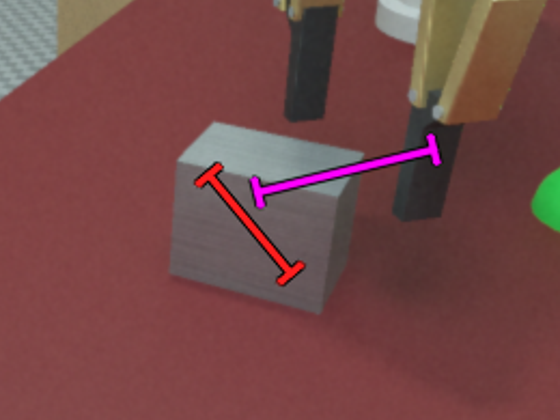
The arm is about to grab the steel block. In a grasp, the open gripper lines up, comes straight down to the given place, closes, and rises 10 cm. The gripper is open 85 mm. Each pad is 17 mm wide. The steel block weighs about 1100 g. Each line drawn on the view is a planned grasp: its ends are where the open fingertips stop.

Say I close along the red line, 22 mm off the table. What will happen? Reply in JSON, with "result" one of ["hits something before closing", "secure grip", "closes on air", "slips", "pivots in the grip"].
{"result": "pivots in the grip"}
